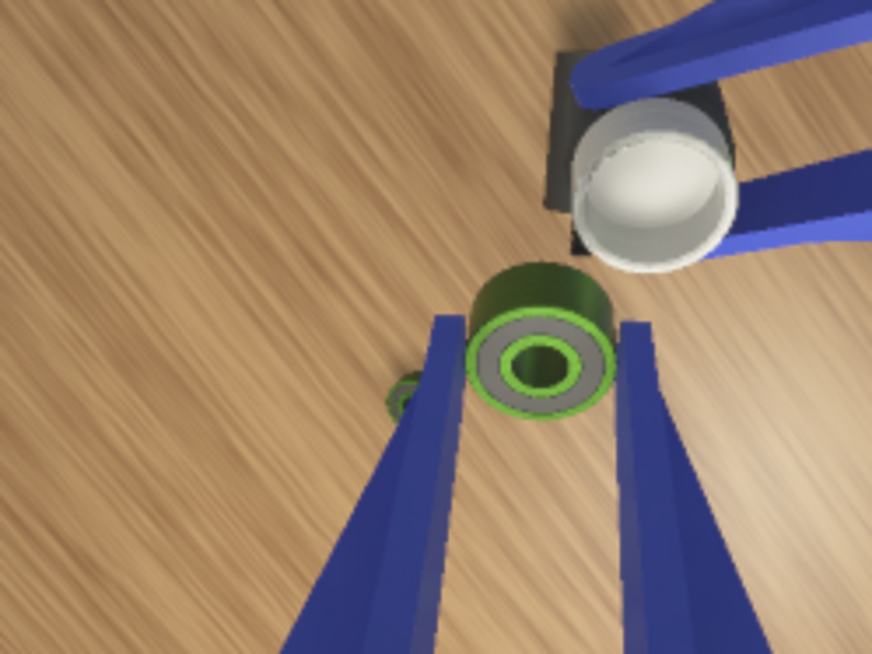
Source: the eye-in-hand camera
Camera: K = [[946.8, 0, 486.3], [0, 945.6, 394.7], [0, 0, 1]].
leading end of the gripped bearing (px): (542,321)
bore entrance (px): (654,207)
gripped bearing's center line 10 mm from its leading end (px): (540,358)
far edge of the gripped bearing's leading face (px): (546,375)
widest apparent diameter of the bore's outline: 144 px
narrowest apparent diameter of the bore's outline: 121 px
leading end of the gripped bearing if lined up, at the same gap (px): (662,280)
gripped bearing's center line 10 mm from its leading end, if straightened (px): (540,358)
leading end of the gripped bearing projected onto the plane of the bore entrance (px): (545,247)
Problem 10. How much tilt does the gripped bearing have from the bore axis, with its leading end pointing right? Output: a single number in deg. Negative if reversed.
0.0
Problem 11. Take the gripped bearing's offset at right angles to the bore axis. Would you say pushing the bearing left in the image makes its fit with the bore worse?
Yes
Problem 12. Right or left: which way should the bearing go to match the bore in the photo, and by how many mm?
Right, 20.6 mm
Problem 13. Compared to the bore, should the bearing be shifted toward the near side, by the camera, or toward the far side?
Toward the near side, 7.5 mm.
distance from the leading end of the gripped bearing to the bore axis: 22.0 mm
